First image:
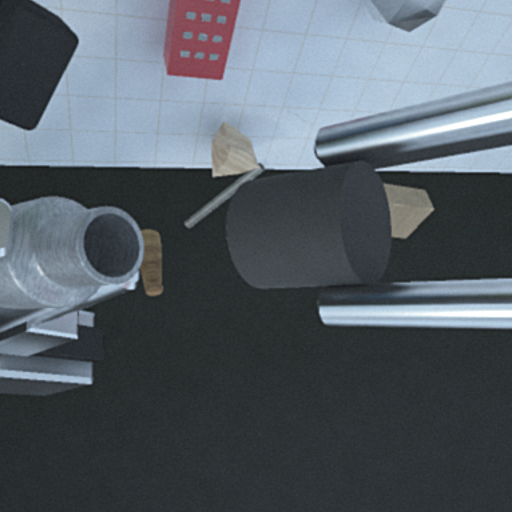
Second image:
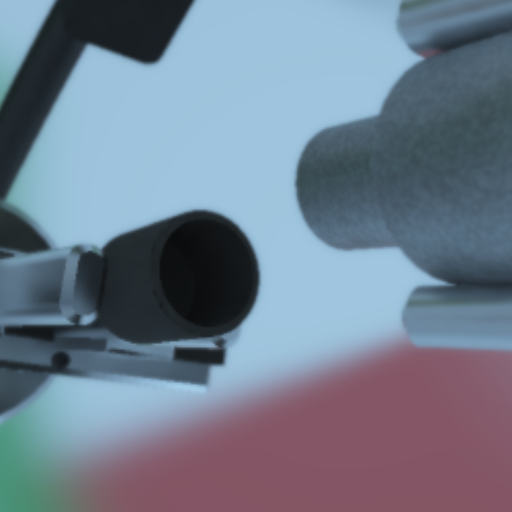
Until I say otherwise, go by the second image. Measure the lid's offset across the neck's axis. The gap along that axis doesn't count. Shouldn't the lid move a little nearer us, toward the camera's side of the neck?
No
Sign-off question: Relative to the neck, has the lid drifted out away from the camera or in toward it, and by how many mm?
In toward the camera, 4 mm
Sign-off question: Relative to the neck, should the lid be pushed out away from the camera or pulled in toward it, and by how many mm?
Out away from the camera, 4 mm
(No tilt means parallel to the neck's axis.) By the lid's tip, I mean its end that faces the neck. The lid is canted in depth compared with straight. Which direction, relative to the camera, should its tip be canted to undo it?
Toward the camera
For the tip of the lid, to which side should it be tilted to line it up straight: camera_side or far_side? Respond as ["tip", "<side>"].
["tip", "camera_side"]
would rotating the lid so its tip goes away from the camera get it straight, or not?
no
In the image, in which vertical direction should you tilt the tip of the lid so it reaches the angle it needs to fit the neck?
Down
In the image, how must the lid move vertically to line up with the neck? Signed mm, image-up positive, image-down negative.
+11 mm
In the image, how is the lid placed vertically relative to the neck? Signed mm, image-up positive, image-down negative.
-11 mm
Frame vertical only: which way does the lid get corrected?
Toward the top
